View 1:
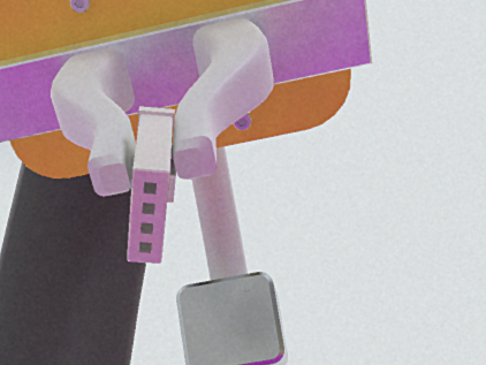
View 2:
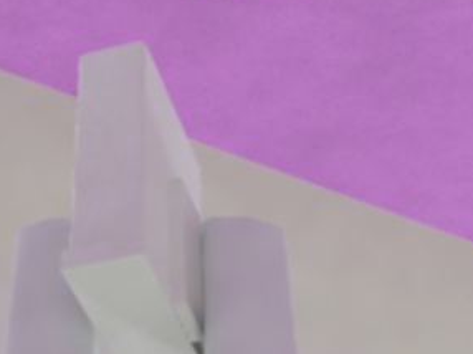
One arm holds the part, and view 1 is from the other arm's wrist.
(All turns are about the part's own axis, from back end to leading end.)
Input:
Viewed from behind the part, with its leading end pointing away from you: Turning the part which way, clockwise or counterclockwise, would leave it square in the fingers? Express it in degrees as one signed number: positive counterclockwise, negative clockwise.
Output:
-18

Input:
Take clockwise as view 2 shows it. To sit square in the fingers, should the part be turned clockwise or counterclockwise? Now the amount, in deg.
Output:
18° clockwise
